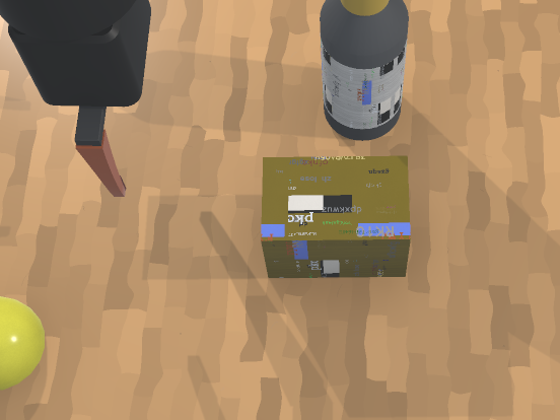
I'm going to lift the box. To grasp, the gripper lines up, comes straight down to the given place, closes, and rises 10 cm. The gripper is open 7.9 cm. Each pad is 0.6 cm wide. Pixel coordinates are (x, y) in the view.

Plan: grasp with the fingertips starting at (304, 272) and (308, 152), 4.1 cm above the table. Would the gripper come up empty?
No
